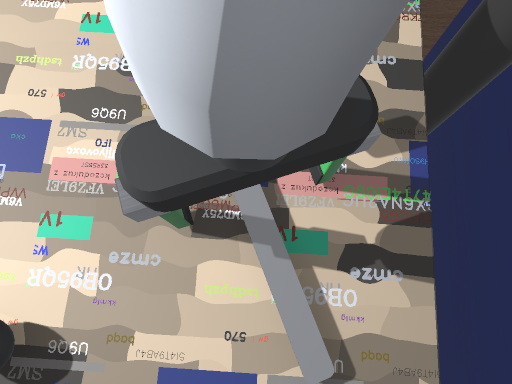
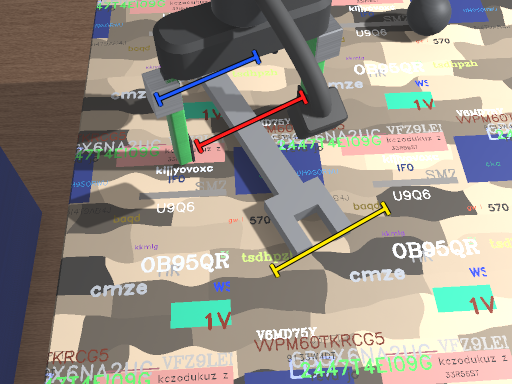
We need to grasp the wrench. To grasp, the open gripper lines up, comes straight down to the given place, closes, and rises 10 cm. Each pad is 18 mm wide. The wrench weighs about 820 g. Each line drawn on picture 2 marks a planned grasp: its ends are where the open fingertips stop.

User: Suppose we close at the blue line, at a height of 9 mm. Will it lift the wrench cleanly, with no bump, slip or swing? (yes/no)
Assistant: no
